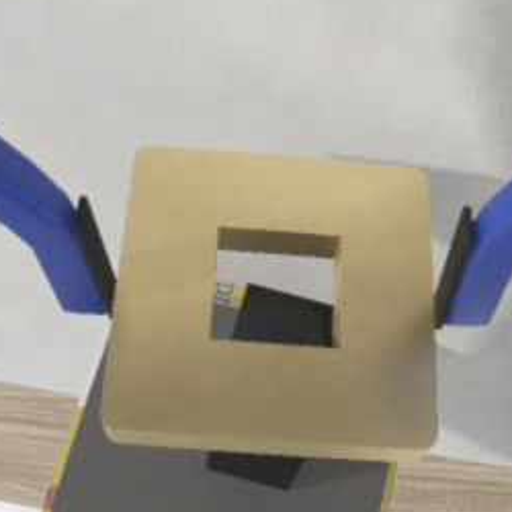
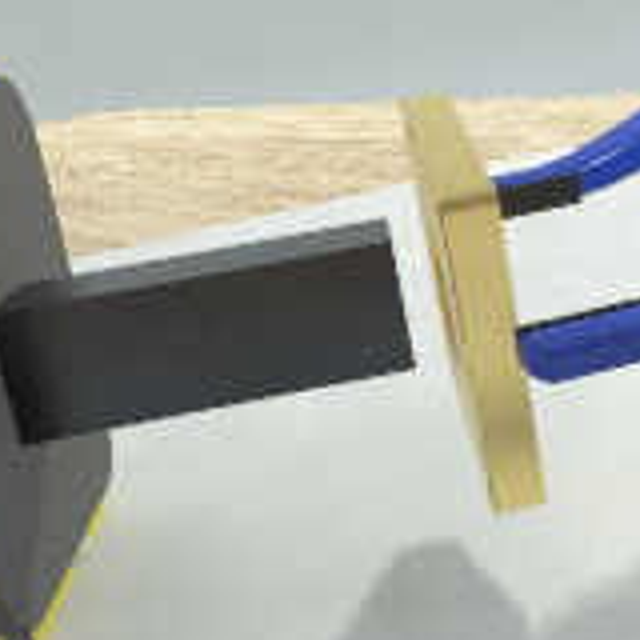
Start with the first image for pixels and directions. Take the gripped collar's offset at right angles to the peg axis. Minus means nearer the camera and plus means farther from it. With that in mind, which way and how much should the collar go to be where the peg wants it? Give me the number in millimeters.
-3 mm
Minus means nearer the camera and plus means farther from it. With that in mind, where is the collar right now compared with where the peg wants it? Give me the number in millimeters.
+3 mm
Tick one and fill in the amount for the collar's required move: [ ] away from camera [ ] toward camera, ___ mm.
Toward camera, 3 mm
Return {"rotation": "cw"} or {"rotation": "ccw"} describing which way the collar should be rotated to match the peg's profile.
{"rotation": "cw"}
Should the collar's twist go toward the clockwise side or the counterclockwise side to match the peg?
clockwise
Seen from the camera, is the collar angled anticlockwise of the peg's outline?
Yes
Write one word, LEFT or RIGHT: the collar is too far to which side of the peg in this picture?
LEFT
